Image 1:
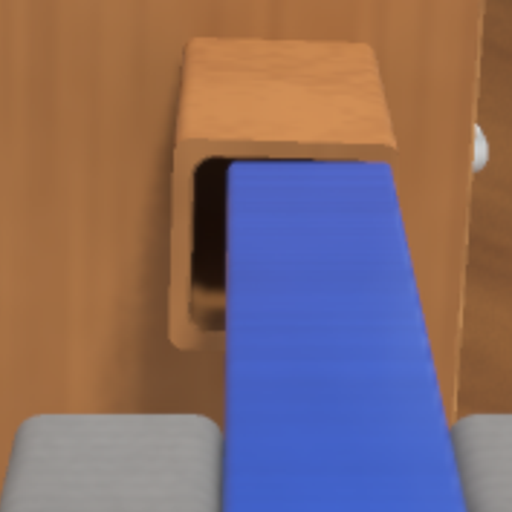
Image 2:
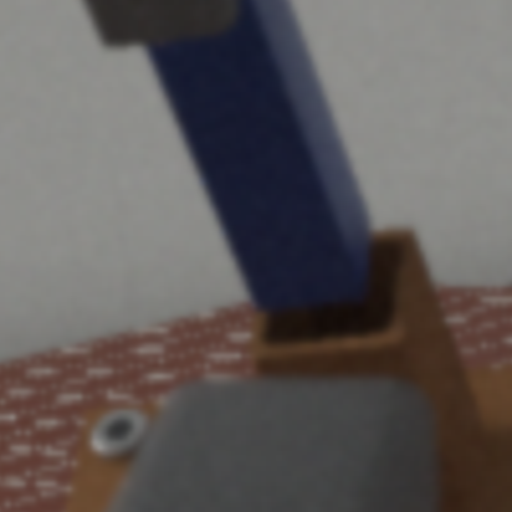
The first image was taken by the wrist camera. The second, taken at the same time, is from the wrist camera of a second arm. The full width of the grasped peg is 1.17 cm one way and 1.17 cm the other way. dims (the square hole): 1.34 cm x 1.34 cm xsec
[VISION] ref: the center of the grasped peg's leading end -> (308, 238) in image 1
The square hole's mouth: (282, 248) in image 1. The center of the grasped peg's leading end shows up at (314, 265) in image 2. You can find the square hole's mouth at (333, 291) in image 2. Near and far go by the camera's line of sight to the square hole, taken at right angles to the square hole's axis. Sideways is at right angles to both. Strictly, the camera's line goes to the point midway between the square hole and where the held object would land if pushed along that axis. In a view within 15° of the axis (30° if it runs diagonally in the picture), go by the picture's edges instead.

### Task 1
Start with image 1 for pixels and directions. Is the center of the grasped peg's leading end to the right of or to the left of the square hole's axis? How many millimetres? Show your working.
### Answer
Tip at (308, 238), square hole at (282, 248)
Gap along the axis ≈ 2.3 mm
Pushed straight in, it lands at (307, 229)
Its miss has a component of 26.4 px right
Scale that way ≈ 13.65 px/mm
Offset = 26.4 / 13.65 = 1.9 mm
So: Right, 1.9 mm
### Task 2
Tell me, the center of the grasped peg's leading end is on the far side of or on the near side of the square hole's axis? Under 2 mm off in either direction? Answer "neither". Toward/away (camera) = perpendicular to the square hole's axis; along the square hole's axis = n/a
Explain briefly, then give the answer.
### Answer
Image 1: tip at (308, 238), square hole at (282, 248)
Image 2: tip at (314, 265), square hole at (333, 291)
Let g be the gap along the axis, d the offset away from image 1's camera, and s the offset to the right in image 1
s ≈ 1.9 mm
In image 1 it looks -0.6 mm out along the axis: 0.31 g + 0.95 d - 0.02 s = -0.6
In image 2 it looks 3.2 mm out along the axis: 0.72 g - 0.17 d + 0.67 s = 3.2
Solving: g = 2.4 mm, d = -1.4 mm
So: neither
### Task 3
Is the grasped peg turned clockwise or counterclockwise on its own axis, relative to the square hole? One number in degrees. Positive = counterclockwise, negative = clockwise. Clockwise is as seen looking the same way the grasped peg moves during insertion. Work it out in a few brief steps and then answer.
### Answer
Across its tip, its midline runs from (227, 238) to (389, 238)
Matched to the square hole, that would run from (227, 236) to (389, 241)
So it's rolled about 2° counterclockwise
So: 2
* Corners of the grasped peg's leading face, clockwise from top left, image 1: (227, 161), (391, 161), (388, 314), (227, 314)
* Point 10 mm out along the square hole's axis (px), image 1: (285, 293)
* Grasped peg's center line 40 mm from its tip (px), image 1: (328, 454)
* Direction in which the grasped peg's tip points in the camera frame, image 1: [0.00, -0.33, 0.94]
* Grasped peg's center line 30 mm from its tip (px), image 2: (231, 55)
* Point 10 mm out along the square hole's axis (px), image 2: (307, 225)
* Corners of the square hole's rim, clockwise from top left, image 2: (277, 251), (401, 237), (390, 332), (262, 346)
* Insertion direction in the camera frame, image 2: [0.15, 0.68, 0.72]
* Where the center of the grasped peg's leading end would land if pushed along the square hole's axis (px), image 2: (320, 280)
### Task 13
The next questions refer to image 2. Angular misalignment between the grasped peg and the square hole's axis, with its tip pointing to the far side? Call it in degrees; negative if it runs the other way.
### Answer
0
